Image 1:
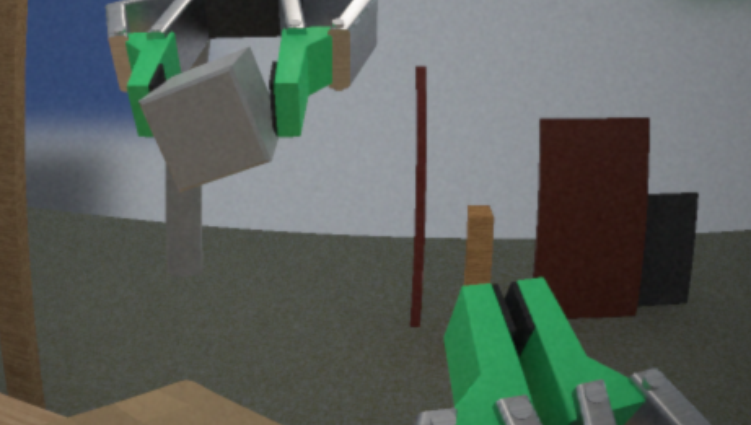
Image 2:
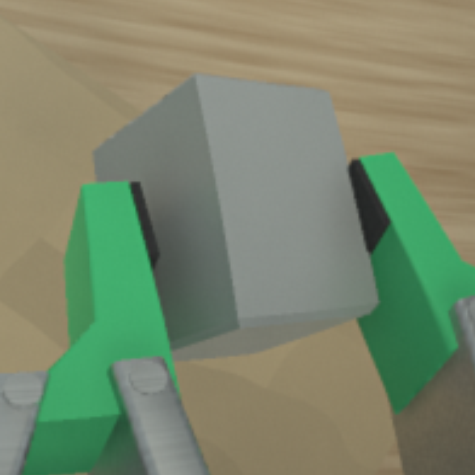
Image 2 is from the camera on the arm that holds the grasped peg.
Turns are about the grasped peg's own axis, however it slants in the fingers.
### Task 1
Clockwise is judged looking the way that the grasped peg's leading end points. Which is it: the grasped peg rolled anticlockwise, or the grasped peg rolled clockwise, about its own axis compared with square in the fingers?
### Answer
Clockwise
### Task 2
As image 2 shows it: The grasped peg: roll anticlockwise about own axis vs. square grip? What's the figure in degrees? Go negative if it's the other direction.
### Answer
-20
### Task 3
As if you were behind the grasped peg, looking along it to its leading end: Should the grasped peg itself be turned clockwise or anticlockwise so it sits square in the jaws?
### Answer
Anticlockwise
